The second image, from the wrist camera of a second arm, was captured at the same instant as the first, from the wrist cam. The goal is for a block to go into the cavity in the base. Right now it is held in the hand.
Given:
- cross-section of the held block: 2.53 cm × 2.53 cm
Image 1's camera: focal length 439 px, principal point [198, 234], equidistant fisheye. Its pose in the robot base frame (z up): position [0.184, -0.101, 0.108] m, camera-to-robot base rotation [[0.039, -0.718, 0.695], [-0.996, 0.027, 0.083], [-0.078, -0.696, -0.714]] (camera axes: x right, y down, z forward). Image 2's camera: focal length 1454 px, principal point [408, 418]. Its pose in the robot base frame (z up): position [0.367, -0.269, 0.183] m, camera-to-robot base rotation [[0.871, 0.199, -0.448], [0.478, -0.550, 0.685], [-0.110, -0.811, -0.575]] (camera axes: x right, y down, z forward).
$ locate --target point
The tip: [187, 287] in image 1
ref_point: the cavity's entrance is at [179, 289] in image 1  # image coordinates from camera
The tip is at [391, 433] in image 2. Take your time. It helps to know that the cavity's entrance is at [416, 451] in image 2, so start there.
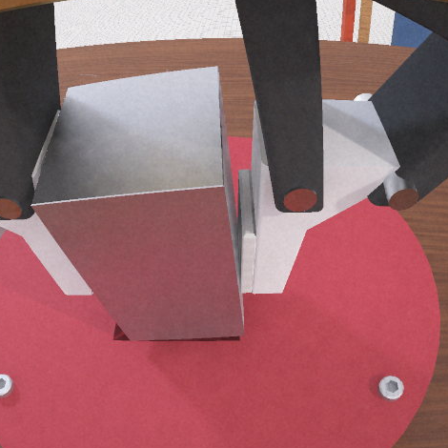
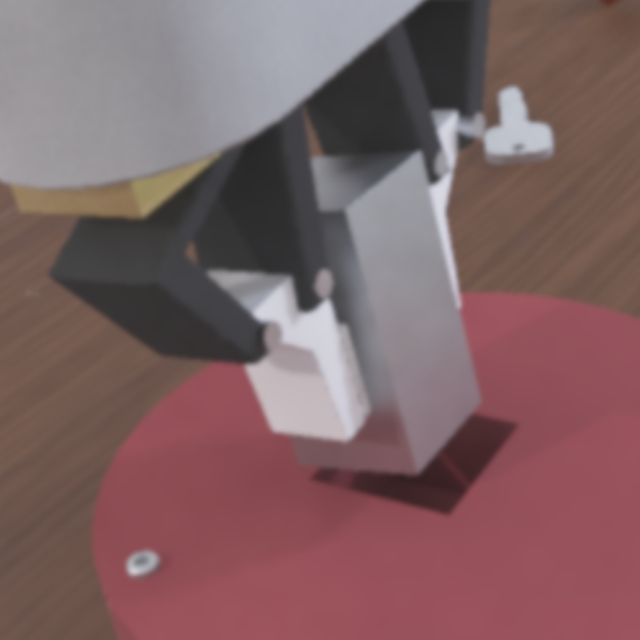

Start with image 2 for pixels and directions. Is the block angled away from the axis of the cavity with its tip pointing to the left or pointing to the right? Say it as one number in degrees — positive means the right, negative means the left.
6.5
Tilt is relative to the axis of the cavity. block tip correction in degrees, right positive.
-6.5
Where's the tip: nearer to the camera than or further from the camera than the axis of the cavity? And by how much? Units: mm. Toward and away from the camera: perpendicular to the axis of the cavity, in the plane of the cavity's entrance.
0.4 mm nearer
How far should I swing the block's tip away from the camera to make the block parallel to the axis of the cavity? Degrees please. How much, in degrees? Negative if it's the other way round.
8.3
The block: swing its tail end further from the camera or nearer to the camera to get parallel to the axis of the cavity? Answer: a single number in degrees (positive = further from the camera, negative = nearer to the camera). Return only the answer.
-8.3
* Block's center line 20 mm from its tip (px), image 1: [170, 240]
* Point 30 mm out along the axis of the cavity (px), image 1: [162, 196]
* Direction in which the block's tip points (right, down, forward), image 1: [0.14, 0.56, 0.82]
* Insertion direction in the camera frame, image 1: [0.08, 0.70, 0.71]
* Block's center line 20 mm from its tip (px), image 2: [364, 337]
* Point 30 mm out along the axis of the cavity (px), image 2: [397, 313]
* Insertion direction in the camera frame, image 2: [0.11, 0.81, 0.57]
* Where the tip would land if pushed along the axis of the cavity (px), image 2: [394, 455]
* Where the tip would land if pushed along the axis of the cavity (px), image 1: [189, 300]
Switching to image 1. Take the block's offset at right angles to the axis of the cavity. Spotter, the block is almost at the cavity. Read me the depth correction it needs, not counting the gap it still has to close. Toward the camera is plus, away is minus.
-3.6 mm
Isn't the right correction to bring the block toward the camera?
No
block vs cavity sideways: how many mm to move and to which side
1.9 mm, left
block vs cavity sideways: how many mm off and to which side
1.9 mm, right
